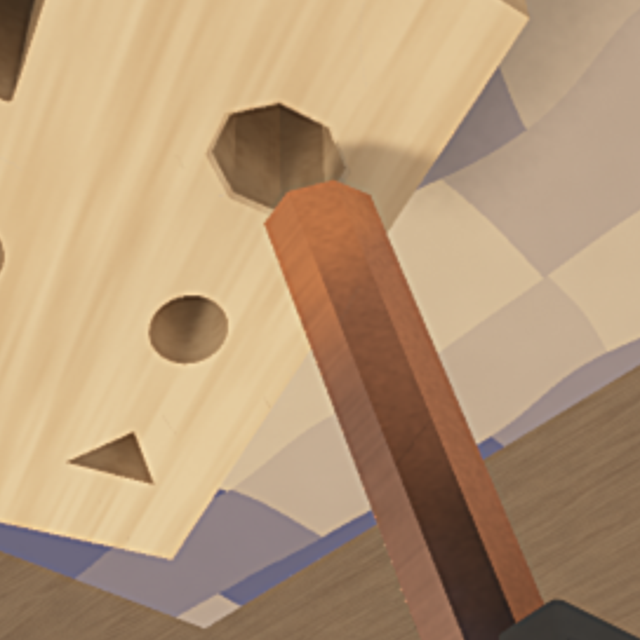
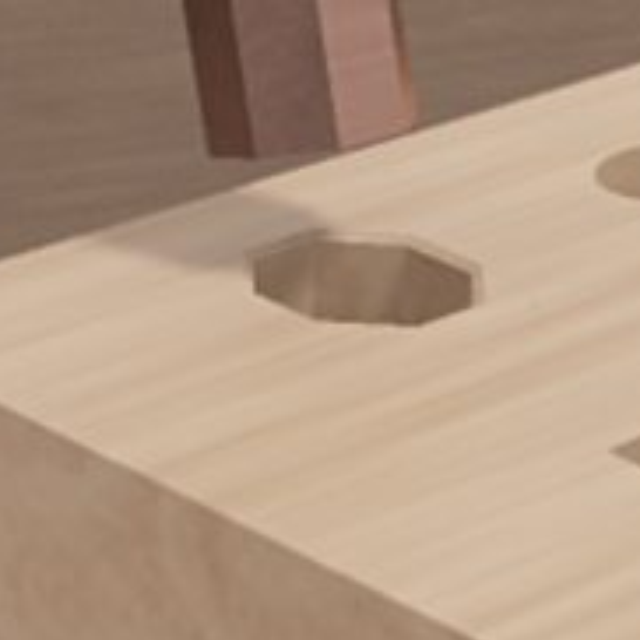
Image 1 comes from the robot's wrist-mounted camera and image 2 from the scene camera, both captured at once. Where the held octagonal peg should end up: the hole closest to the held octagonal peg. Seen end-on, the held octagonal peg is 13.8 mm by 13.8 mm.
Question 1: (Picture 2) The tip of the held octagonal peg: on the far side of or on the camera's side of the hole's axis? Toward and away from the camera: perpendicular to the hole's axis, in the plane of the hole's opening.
Far side

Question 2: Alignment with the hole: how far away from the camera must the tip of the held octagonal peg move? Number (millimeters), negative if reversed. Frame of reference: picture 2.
-4

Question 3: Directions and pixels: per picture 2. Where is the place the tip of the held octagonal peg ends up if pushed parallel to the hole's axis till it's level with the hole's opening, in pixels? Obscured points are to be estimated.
(307, 250)

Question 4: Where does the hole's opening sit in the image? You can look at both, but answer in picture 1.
(279, 163)

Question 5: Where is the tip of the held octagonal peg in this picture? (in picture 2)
(313, 137)

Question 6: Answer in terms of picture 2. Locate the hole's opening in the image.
(364, 276)

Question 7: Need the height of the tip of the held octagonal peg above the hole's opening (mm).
8

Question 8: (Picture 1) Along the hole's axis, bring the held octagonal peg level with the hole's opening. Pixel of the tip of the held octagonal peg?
(321, 183)

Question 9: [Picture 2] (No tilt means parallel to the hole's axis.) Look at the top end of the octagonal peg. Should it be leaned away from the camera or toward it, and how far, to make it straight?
Toward the camera, 11.9 degrees

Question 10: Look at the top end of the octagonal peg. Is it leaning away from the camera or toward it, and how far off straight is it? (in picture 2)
Away from the camera, 11.9 degrees

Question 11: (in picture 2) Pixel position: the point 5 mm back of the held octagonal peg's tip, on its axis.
(301, 63)

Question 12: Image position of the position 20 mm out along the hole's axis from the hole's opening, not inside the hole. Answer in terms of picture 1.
(279, 268)

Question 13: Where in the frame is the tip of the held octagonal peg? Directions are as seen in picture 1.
(322, 224)
